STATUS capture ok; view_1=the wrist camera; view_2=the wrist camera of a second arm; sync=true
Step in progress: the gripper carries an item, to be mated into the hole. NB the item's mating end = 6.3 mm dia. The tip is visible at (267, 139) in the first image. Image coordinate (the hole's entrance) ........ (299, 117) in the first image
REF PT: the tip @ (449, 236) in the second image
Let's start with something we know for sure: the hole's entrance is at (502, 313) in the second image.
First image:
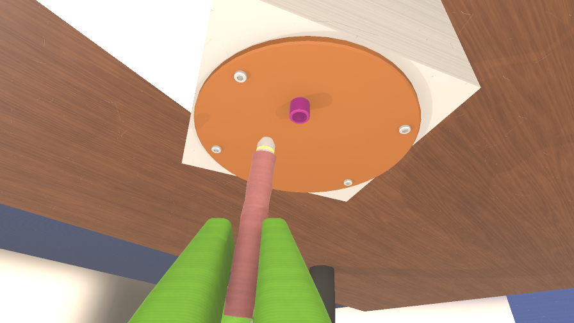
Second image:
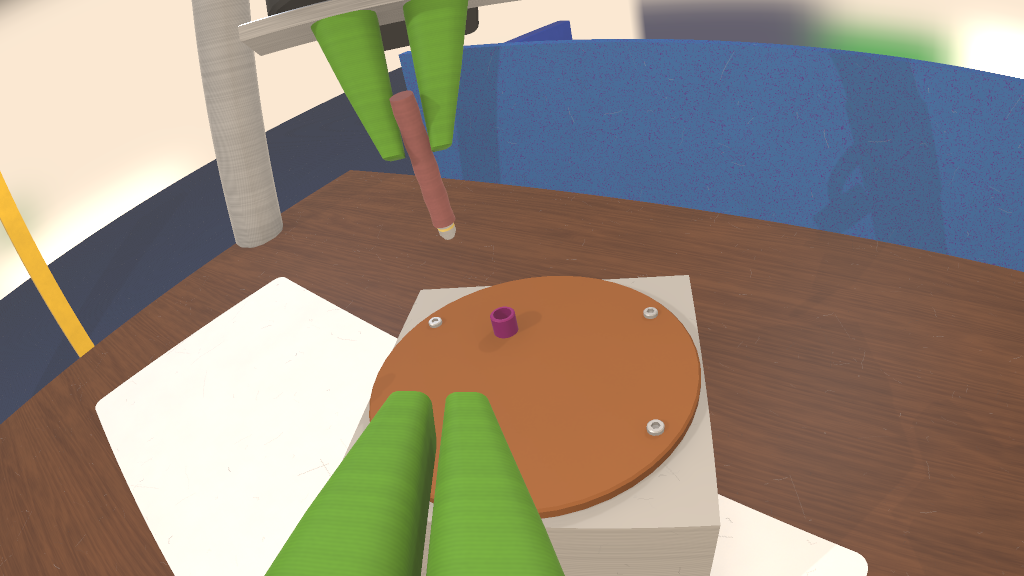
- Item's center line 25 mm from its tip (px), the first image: (256, 205)
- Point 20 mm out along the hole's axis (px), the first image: (298, 152)
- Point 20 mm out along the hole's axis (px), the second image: (491, 268)
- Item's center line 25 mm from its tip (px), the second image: (429, 179)
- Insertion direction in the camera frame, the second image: [0.17, 0.81, 0.56]
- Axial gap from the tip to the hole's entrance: 27.6 mm
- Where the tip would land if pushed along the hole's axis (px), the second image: (465, 296)
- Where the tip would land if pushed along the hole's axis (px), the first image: (272, 87)
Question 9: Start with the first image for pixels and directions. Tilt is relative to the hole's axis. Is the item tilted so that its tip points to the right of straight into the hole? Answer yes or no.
yes
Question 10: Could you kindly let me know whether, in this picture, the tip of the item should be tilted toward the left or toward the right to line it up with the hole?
The tip should be tilted toward the left.
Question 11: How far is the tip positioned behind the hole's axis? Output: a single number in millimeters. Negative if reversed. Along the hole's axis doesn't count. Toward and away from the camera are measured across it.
-16.6
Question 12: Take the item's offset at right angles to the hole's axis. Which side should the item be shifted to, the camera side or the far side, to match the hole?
The far side, 16.6 mm.
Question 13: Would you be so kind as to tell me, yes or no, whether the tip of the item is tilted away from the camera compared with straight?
No
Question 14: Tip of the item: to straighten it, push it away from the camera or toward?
Away
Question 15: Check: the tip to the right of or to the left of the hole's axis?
Left
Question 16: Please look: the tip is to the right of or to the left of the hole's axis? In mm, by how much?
12.3 mm left
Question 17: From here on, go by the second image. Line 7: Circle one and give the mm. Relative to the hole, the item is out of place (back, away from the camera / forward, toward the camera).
Back, away from the camera, 16.9 mm
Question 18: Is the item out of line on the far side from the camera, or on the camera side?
On the far side from the camera, 16.9 mm.
